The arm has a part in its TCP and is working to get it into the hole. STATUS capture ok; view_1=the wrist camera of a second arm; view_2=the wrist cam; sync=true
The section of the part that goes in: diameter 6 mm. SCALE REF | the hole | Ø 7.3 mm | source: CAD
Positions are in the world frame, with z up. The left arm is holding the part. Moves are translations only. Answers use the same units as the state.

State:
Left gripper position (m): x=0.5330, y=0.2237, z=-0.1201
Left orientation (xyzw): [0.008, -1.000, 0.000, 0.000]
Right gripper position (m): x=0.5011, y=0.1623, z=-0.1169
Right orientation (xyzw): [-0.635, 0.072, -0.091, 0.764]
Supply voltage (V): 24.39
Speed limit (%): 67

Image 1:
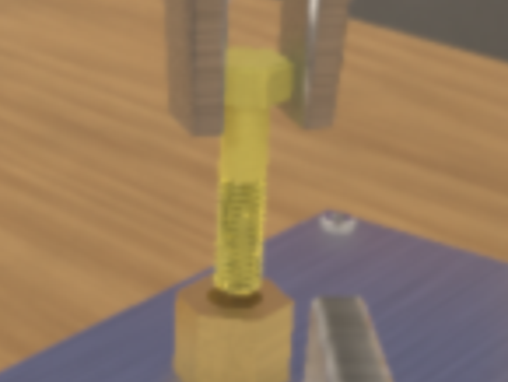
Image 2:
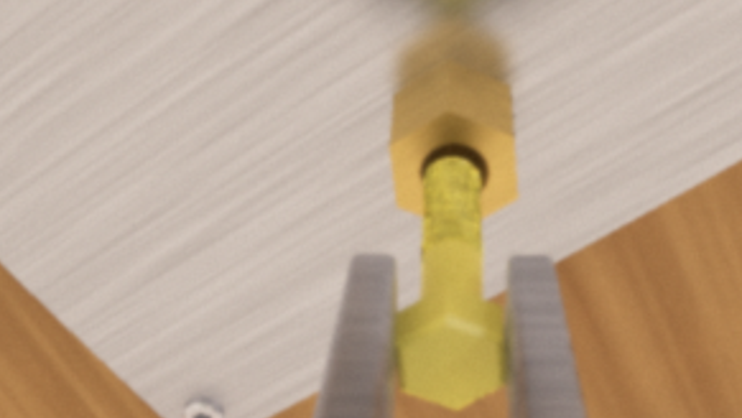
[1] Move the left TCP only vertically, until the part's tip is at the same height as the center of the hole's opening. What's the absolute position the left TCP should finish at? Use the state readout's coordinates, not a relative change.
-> x=0.5330, y=0.2237, z=-0.1219

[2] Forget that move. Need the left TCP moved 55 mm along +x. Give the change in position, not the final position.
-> x=0.0550, y=0.0000, z=0.0000
